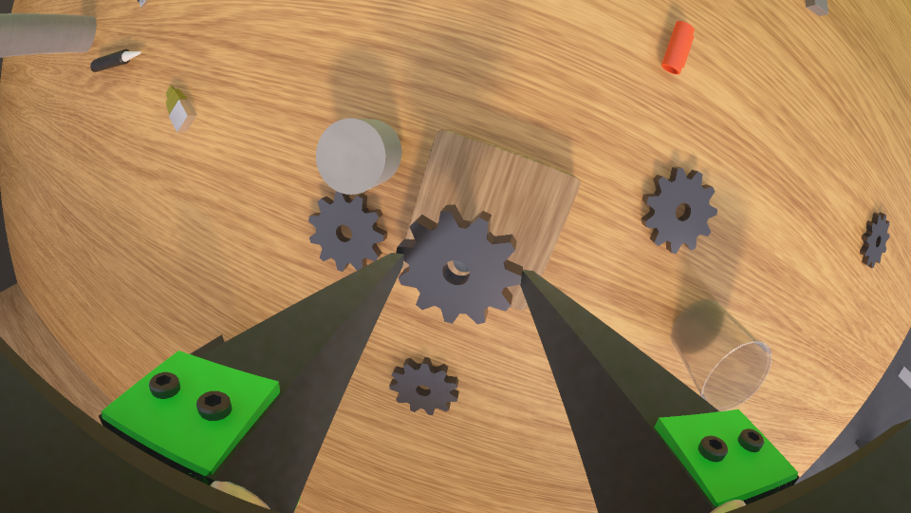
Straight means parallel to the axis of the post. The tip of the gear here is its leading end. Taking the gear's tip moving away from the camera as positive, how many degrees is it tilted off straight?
-8°
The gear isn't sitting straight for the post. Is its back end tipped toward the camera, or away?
Away
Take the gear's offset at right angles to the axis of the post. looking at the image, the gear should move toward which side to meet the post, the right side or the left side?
the right side
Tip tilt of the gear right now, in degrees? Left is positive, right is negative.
-5°
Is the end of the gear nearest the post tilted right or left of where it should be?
right
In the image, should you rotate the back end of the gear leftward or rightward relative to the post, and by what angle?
Rightward, 5°
